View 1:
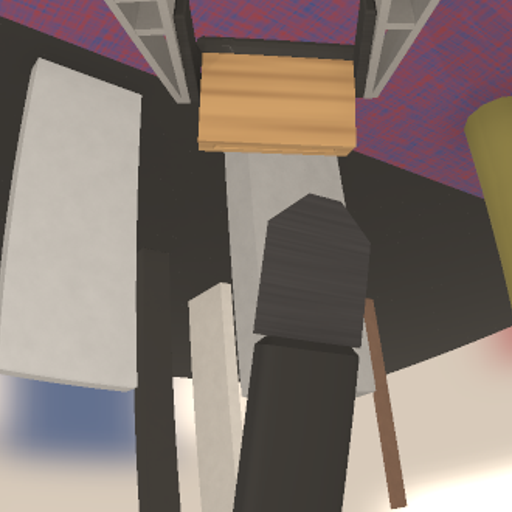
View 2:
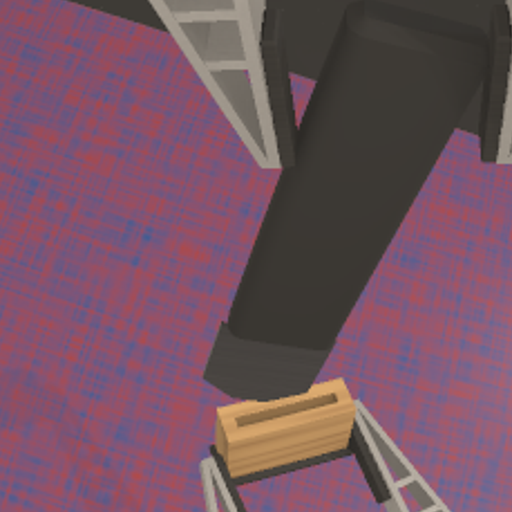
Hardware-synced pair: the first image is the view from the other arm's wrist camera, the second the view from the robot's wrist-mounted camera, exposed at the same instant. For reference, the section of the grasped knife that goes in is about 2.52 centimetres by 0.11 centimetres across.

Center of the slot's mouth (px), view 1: (275, 148)
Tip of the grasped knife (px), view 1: (324, 197)
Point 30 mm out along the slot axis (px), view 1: (273, 284)
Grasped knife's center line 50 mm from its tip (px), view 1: (299, 426)
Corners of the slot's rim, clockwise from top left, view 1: (214, 144), (336, 149), (333, 152), (214, 147)
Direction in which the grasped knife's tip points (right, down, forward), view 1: [0.11, -0.90, 0.41]
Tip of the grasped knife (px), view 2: (248, 399)
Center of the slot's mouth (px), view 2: (287, 409)
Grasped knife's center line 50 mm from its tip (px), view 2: (301, 285)
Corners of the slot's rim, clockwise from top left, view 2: (234, 416), (334, 392), (338, 401), (238, 426)
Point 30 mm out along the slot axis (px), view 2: (297, 340)
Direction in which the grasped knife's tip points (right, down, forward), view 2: [-0.36, 0.63, 0.69]
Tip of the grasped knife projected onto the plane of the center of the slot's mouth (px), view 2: (246, 421)
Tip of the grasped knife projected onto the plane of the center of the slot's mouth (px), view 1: (324, 150)
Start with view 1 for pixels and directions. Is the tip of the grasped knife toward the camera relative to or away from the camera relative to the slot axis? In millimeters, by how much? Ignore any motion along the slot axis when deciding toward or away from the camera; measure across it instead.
Away, 0.9 mm
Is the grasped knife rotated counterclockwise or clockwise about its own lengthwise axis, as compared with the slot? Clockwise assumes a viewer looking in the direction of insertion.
Clockwise
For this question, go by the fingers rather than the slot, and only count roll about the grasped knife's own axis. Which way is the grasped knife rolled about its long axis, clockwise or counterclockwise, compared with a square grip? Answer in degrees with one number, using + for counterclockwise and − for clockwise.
2.2
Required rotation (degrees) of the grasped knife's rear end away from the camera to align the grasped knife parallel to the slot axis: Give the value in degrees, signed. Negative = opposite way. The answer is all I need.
8.6
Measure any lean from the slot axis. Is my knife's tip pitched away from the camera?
Yes.
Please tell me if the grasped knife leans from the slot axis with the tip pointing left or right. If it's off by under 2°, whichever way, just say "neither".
Right
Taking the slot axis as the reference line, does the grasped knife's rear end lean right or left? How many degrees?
Left, 6.2°
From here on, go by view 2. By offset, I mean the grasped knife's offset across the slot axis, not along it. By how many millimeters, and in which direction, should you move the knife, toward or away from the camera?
5.2 mm away from the camera
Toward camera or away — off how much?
5.2 mm toward the camera.
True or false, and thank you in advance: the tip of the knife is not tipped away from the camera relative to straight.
False
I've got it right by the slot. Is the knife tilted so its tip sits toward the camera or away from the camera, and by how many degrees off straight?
Tip away from the camera, 3.9°
